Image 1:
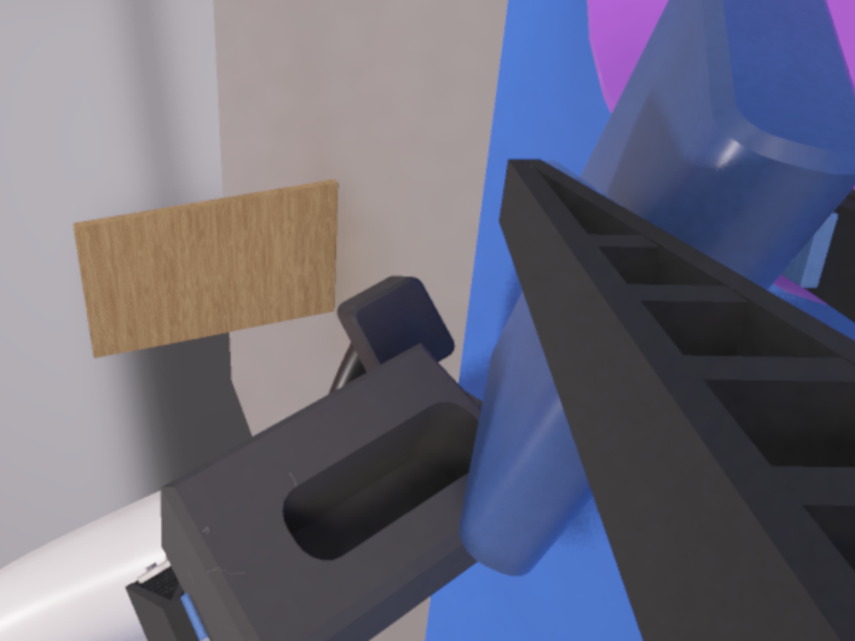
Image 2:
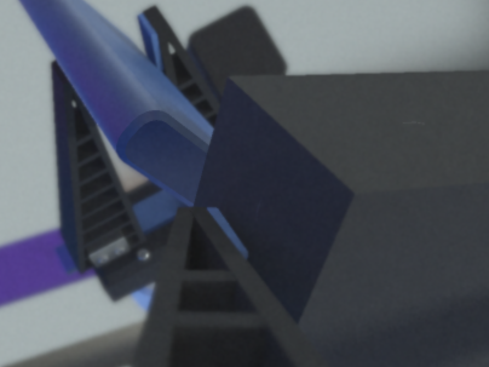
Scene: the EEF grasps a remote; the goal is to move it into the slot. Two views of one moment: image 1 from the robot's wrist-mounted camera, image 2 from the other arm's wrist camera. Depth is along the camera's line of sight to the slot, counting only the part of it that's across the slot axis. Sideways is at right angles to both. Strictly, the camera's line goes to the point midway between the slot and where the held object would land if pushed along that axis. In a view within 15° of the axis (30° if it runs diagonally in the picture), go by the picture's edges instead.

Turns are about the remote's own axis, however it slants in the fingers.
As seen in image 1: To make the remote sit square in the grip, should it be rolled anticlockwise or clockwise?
anticlockwise
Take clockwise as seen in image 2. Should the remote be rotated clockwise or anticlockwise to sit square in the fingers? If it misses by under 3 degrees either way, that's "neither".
clockwise
